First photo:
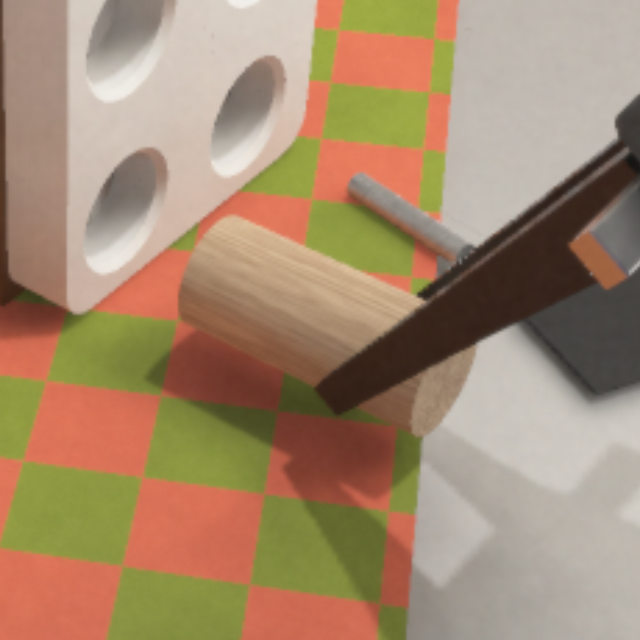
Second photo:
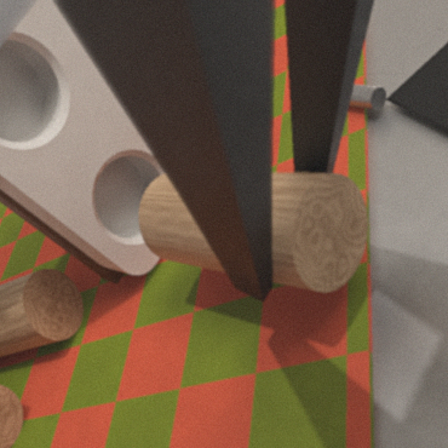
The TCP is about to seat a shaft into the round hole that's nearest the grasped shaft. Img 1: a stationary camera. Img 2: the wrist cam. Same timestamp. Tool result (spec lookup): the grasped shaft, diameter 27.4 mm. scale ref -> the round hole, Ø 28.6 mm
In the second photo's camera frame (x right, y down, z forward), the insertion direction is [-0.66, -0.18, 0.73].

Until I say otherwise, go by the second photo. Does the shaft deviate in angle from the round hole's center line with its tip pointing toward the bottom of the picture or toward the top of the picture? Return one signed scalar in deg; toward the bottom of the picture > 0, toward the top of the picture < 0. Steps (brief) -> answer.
Tip at (176, 216)
50 mm back along its center line: (297, 230)
If it were straight, that would be at (297, 233)
The difference has a component of 3.9 px toward the top of the picture
At about 4.13 px/mm, that's 3.9 / 4.13 = 0.9 mm
Its back end leans asin(0.9 / 50) = 1° that way, so its tip points toward the bottom of the picture
Answer: 1

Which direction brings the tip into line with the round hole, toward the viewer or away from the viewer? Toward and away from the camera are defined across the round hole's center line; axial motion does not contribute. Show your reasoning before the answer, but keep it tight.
The second photo: tip at (176, 216), round hole at (134, 197)
The first photo: tip at (212, 270), round hole at (126, 211)
Let g be the gap along the axis, d the offset away from the second photo's camera, and s the offset downward in the second photo
s ≈ 4.4 mm
In the second photo it looks 13.1 mm out along the axis: 0.53 g + 0.85 d - 0.02 s = 13.1
In the first photo it looks 23.7 mm out along the axis: 0.88 g + 0.46 d - 0.12 s = 23.7
Solving: g = 28.8 mm, d = -2.5 mm
Answer: Away

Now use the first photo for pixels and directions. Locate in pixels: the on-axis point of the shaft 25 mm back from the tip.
(304, 313)

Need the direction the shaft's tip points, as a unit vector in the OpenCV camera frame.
[-0.76, -0.41, 0.50]

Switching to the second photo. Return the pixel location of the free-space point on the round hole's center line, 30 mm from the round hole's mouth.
(186, 203)

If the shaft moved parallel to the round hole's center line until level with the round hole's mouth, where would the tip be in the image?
(126, 209)

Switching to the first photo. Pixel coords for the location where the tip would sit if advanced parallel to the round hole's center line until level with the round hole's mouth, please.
(113, 221)

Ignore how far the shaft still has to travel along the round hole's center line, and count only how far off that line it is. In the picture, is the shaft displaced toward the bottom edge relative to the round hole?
Yes
